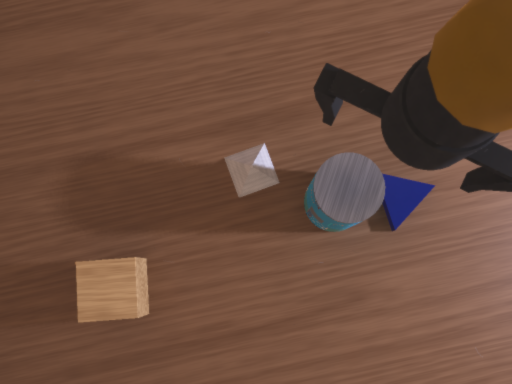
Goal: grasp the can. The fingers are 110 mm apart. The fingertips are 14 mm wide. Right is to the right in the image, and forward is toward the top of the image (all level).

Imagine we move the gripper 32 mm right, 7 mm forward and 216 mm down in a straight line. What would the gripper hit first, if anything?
The can
